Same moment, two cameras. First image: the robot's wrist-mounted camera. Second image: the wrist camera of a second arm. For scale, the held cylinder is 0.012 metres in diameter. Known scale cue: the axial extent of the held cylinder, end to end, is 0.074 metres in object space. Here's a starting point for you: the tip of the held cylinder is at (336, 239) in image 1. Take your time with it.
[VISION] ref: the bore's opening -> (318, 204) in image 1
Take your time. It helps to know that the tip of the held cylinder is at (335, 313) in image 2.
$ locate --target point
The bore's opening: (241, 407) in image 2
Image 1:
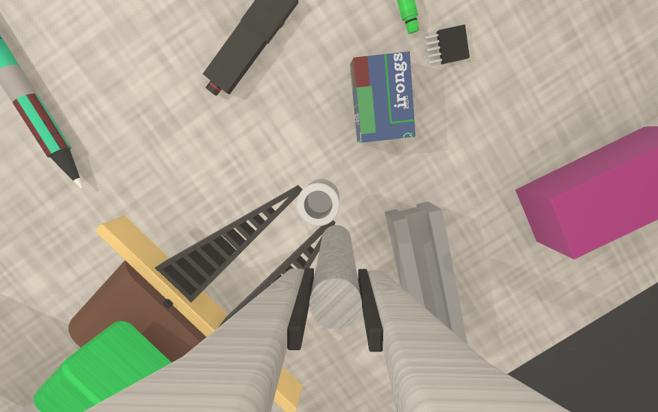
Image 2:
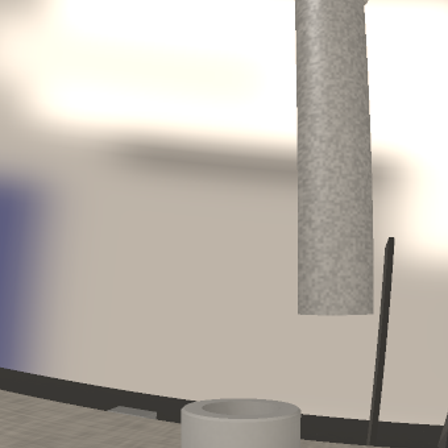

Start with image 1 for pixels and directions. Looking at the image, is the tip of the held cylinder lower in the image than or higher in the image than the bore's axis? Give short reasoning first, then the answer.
Tip at (336, 239), bore at (318, 204)
Gap along the axis ≈ 15.4 mm
Pushed straight in, it lands at (336, 232)
Its miss has a component of 27.9 px toward the bottom of the picture
Scale that way ≈ 2.22 px/mm
Offset = 27.9 / 2.22 = 12.6 mm
Final answer: lower
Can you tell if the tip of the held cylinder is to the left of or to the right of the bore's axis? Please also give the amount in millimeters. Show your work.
Tip at (336, 239), bore at (318, 204)
Gap along the axis ≈ 15.4 mm
Pushed straight in, it lands at (336, 232)
Its miss has a component of 18.4 px to the right
Scale that way ≈ 2.24 px/mm
Offset = 18.4 / 2.24 = 8.2 mm
Final answer: 8.2 mm right
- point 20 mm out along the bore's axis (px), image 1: (315, 210)
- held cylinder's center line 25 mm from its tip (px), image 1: (336, 253)
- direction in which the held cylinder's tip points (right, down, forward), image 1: [0.02, -0.11, 0.99]
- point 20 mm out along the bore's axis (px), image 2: (242, 284)
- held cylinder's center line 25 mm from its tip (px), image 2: (334, 157)
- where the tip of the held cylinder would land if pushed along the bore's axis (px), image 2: (334, 410)
